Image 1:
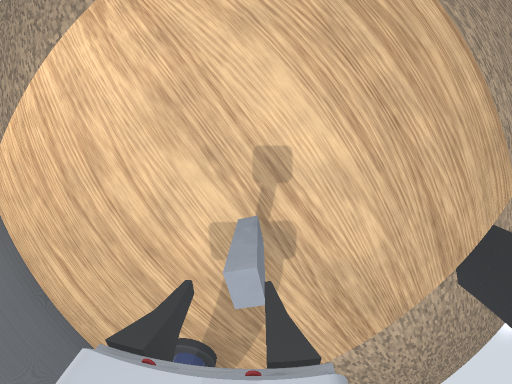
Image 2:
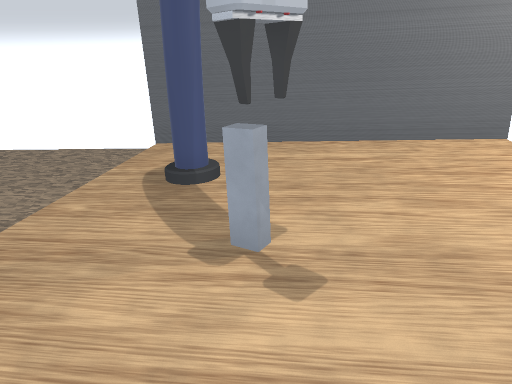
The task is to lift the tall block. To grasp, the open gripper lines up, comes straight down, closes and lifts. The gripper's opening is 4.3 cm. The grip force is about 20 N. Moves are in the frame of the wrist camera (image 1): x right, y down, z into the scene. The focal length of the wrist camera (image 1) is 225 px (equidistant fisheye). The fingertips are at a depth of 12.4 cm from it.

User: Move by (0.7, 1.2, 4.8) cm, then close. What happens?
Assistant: It's held firmly, and lifts cleanly.

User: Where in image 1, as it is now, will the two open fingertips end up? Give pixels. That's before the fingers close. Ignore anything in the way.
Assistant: (217, 276) and (270, 276)

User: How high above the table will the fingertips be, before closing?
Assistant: 10.0 cm

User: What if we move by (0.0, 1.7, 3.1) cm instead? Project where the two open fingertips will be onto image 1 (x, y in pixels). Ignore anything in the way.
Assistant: (205, 290) and (262, 290)

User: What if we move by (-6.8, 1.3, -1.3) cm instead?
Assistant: (95, 297) and (148, 308)
